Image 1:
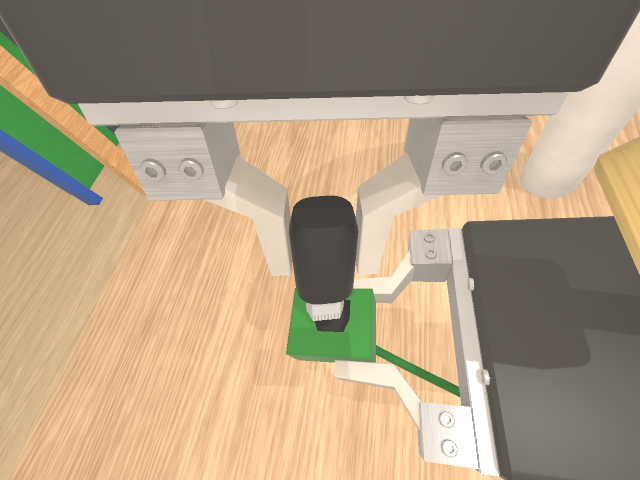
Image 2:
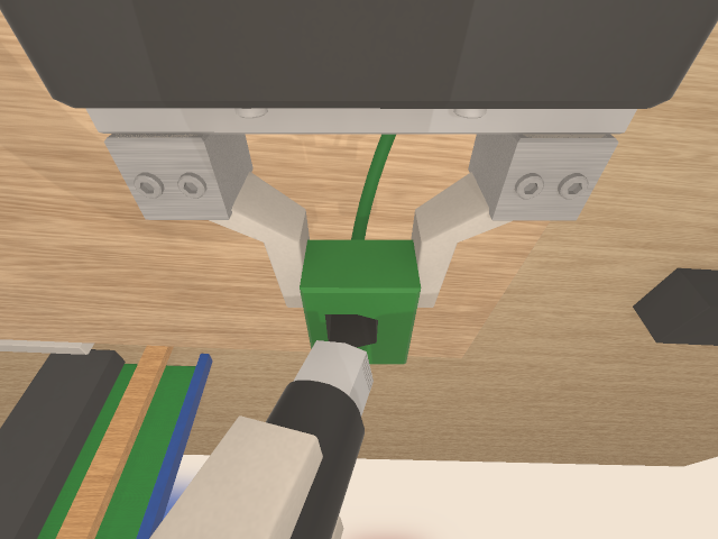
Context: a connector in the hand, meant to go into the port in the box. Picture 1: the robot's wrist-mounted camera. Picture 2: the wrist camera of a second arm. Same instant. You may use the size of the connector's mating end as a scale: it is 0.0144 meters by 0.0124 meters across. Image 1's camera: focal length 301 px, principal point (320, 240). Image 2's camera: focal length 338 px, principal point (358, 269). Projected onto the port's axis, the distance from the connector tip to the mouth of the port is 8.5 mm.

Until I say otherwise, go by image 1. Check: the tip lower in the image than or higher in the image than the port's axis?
higher
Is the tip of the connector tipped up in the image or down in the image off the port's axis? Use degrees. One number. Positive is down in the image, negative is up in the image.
16
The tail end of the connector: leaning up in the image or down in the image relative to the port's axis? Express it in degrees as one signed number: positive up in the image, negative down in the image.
16
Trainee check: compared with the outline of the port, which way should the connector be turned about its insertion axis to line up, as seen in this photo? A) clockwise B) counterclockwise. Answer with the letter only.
A
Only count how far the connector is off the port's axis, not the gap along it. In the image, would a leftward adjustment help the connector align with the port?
No
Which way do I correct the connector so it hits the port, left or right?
right
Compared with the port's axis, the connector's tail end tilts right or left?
right
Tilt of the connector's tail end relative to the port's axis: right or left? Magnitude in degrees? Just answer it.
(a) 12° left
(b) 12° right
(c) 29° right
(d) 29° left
b
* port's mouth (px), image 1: (331, 315)
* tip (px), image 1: (324, 306)
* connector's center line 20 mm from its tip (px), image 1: (324, 273)
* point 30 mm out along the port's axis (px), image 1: (312, 290)
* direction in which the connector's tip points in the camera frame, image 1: [0.02, 0.72, 0.69]
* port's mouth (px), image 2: (352, 331)
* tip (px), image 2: (346, 363)
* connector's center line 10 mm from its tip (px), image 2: (331, 397)
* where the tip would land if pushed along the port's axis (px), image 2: (347, 333)
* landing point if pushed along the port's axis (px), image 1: (329, 312)
